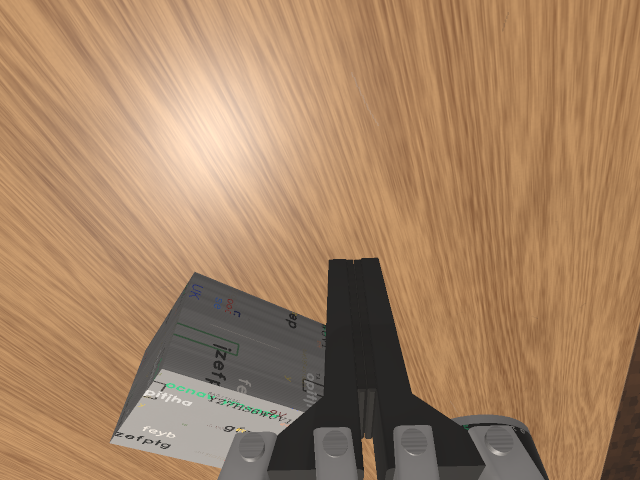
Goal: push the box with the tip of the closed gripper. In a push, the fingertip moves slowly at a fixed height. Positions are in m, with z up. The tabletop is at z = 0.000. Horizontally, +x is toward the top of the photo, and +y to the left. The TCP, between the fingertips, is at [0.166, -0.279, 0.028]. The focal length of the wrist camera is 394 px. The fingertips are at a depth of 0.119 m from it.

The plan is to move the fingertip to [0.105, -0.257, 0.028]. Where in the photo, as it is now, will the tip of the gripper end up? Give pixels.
[289, 390]

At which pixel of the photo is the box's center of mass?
[242, 385]

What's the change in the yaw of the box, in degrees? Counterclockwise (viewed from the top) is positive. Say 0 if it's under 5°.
-21

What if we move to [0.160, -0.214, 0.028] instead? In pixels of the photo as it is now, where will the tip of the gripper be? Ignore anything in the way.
[142, 300]

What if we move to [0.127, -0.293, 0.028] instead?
[385, 360]

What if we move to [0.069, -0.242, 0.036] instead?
[259, 449]

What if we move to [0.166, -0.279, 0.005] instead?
[348, 237]
